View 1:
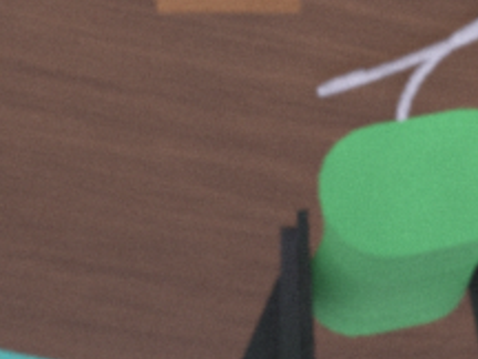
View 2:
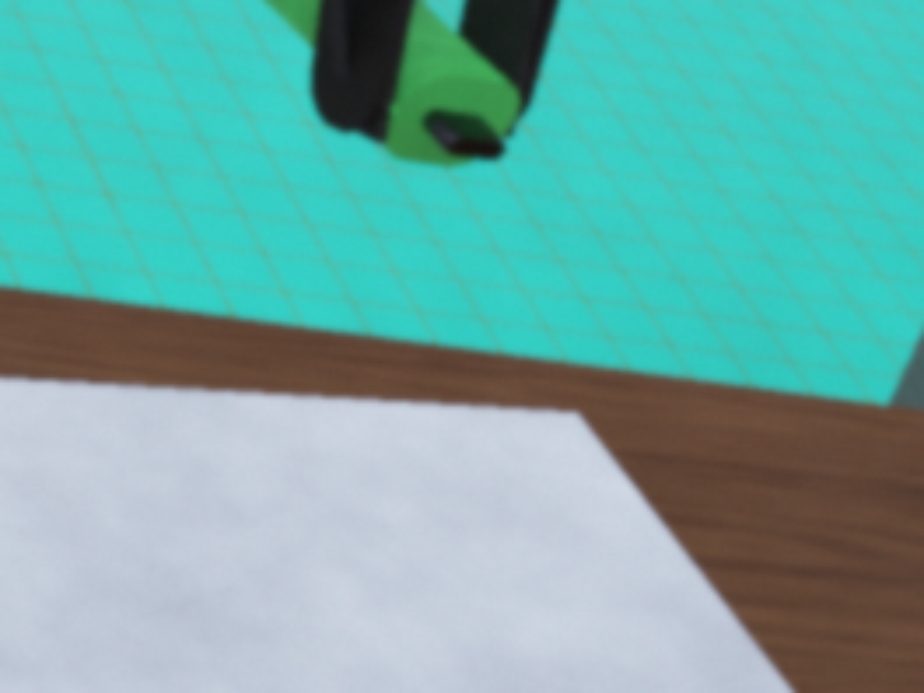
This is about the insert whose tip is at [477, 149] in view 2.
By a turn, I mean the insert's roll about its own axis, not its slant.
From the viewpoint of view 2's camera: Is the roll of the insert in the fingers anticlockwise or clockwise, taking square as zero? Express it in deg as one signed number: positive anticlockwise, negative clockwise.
-9

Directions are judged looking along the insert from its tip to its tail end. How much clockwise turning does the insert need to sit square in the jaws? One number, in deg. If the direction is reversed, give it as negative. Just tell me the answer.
-9
